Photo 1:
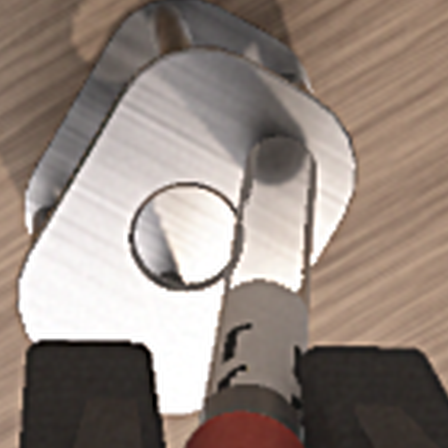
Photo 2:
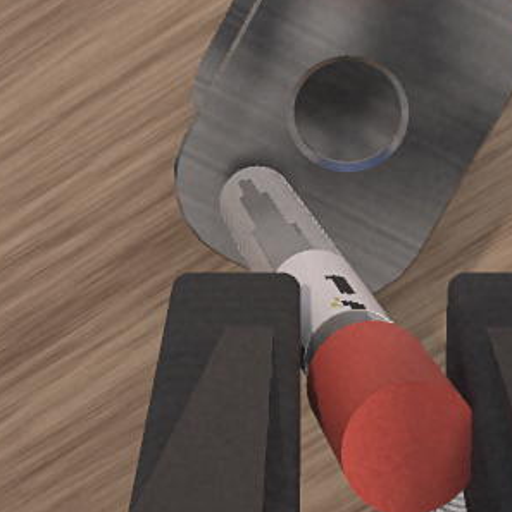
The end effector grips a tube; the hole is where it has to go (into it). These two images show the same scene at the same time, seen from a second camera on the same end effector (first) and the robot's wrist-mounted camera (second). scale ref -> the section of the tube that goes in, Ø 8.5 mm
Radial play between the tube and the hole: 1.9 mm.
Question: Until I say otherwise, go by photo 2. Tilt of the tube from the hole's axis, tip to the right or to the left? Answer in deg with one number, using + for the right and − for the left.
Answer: -10

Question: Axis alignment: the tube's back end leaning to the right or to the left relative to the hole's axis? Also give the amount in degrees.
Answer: Right, 10°

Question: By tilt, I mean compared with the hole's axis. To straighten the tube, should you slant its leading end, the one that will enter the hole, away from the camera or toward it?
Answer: toward

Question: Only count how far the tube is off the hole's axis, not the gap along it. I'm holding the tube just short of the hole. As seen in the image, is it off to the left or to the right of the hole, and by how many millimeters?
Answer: To the left, 10.5 mm

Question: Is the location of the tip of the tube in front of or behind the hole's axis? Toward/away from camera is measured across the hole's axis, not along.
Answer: Behind

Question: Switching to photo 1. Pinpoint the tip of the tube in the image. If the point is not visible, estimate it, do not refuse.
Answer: [281, 167]

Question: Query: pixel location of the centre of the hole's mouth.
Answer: [186, 238]

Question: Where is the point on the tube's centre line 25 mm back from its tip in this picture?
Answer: [270, 257]

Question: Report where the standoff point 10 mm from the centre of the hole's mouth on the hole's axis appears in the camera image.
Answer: [193, 266]

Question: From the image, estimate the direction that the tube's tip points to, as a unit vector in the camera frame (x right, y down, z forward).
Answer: [0.17, -0.26, 0.95]

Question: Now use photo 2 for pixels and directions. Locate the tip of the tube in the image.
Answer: [255, 200]

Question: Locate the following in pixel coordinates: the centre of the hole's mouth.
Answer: [347, 114]

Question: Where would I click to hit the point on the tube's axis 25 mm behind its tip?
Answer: [290, 255]

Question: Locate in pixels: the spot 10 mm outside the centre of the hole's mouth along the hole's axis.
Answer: [349, 140]

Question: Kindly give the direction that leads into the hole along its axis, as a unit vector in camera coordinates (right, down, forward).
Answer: [0.00, -0.27, 0.96]

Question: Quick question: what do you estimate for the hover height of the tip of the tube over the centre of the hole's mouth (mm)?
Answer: 2.2 mm

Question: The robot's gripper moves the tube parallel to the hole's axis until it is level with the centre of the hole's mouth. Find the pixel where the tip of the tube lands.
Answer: [255, 194]

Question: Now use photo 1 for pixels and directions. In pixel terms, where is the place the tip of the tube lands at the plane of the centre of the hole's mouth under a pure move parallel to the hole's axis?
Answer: [278, 162]
